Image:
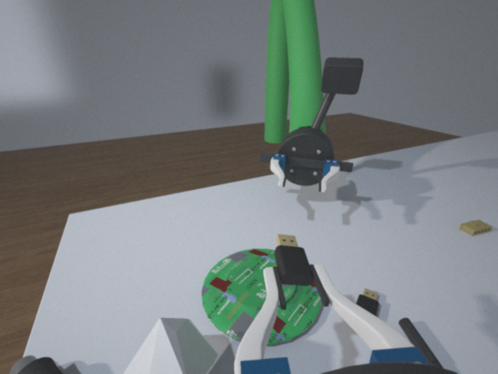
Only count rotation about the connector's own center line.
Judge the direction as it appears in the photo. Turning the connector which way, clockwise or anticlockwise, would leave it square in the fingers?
anticlockwise
